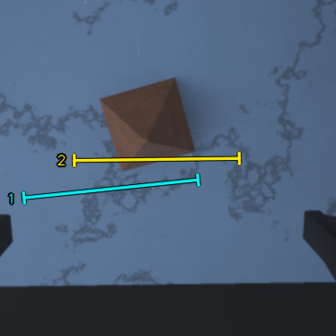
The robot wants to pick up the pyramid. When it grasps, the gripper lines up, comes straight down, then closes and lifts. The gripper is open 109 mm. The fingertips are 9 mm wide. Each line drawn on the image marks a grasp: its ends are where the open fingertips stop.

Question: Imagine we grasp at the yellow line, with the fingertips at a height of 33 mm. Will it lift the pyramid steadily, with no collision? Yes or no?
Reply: No
